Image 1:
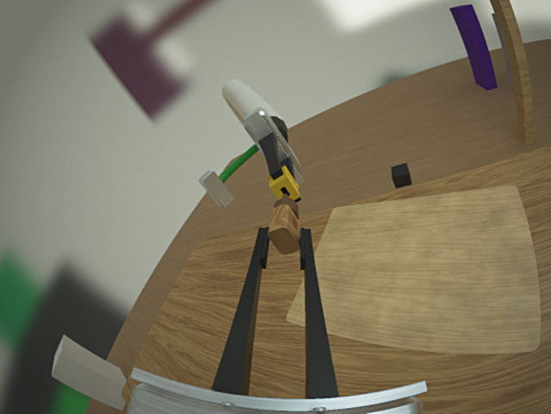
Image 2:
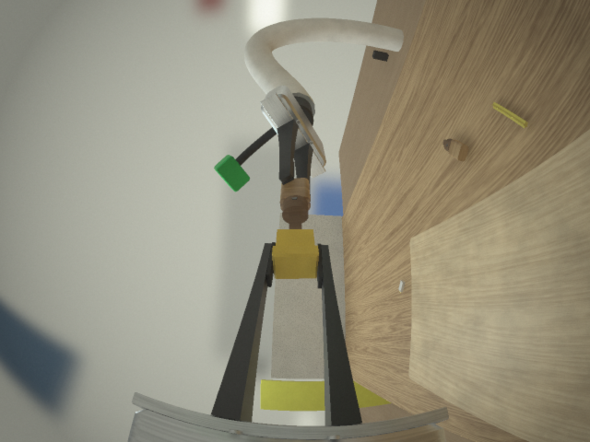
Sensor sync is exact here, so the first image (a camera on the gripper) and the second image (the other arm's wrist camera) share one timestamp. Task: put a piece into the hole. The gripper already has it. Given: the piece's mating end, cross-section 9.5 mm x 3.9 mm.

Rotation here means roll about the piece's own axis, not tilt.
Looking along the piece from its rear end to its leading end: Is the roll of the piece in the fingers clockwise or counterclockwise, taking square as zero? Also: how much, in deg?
Counterclockwise, 27 degrees
